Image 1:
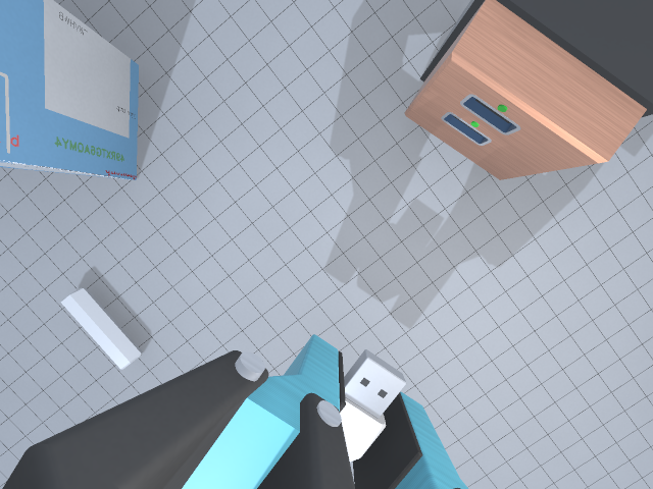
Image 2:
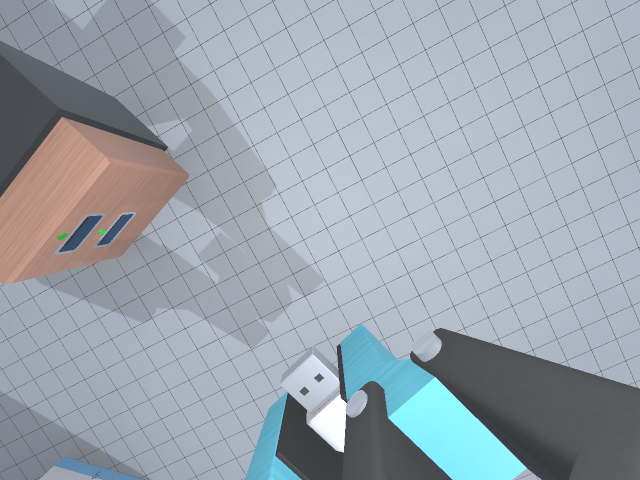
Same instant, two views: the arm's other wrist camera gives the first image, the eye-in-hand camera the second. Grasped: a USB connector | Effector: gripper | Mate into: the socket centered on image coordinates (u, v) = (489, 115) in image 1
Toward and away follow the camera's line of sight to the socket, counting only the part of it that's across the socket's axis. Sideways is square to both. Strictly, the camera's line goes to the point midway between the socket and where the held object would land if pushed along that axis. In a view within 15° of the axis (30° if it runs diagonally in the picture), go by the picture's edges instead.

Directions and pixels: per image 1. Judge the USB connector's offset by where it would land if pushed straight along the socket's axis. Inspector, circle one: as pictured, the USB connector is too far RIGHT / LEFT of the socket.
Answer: Right

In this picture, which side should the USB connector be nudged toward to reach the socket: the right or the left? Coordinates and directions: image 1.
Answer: It should be nudged toward the left.

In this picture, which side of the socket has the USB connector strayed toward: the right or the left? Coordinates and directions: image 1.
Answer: It has strayed toward the right.

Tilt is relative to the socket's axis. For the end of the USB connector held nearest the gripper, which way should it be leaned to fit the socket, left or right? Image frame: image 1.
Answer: right

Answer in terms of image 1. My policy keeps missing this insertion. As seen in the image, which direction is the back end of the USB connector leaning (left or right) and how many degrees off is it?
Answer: Left, 2 degrees
